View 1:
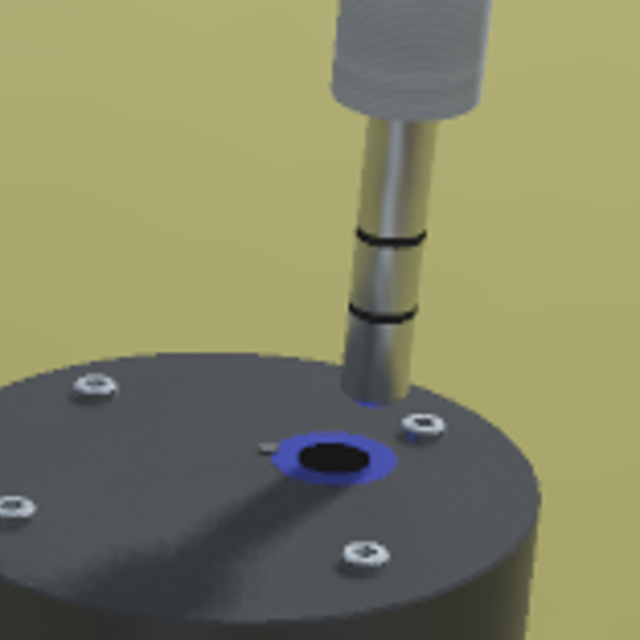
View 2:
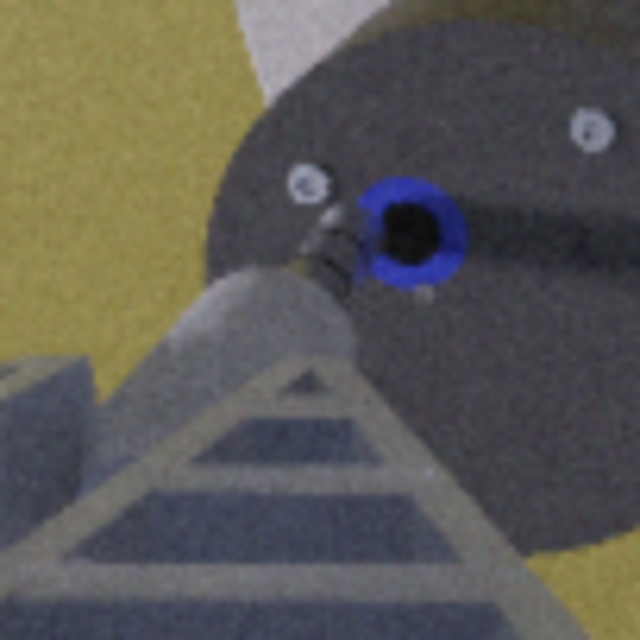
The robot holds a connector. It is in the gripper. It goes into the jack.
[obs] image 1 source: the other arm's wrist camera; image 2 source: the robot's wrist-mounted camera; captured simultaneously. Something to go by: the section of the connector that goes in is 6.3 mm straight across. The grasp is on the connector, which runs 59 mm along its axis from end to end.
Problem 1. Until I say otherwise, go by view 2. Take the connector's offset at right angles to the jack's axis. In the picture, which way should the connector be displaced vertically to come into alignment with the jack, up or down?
Down

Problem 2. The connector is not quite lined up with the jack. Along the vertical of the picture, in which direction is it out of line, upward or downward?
Upward
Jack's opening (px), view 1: (333, 458)
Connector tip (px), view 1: (373, 396)
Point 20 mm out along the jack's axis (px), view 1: (348, 259)
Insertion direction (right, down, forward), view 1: [0.02, 0.84, 0.55]
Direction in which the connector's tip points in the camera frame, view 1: [0.01, 0.80, 0.60]
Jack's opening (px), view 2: (408, 233)
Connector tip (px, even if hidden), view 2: (355, 232)
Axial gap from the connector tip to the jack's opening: 5.4 mm
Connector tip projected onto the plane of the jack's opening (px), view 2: (369, 214)
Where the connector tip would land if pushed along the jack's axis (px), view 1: (369, 448)
